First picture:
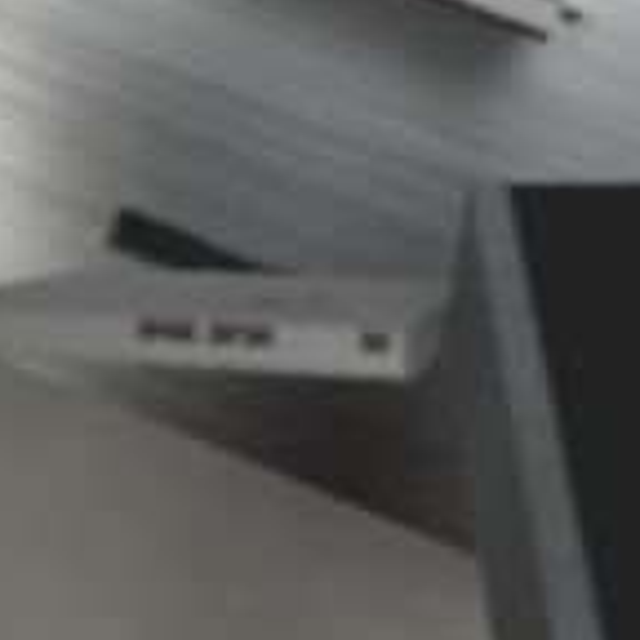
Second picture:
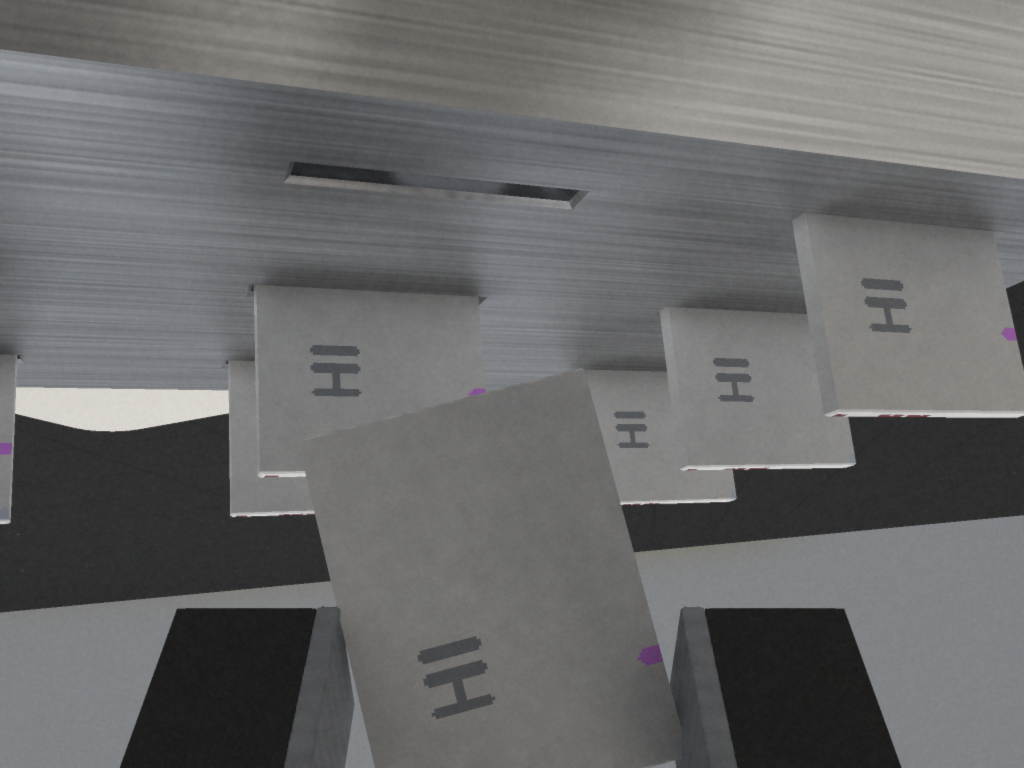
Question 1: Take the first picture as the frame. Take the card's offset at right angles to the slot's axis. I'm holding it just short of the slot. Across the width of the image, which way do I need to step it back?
To the left.

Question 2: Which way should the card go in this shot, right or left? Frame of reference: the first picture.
It should go left.

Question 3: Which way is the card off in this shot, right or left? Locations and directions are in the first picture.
It's off to the right.

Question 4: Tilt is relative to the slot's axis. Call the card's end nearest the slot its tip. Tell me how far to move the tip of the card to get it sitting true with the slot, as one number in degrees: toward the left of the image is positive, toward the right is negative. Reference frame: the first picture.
10°

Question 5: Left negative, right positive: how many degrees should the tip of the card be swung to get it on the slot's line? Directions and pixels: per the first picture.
-10°

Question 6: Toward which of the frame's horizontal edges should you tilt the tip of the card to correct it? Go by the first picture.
Toward the top edge

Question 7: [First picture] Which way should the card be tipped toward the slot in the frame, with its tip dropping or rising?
rising

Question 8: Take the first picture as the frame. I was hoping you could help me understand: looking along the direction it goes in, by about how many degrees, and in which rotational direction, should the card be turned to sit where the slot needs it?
21° clockwise

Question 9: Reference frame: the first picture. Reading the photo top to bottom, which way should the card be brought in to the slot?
Toward the bottom

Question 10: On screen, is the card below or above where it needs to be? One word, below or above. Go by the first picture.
above
